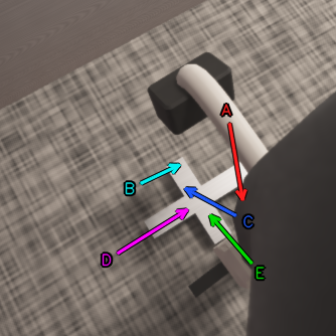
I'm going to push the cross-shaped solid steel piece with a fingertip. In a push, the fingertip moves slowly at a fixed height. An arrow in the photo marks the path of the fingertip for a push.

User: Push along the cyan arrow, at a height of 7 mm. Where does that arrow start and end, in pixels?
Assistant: From (141, 183) to (178, 165)

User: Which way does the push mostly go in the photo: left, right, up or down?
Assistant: right

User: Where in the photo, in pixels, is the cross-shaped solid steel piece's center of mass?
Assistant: (197, 201)

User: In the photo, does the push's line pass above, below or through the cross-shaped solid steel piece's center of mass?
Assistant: Above it

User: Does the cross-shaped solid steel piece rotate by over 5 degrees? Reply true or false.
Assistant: true
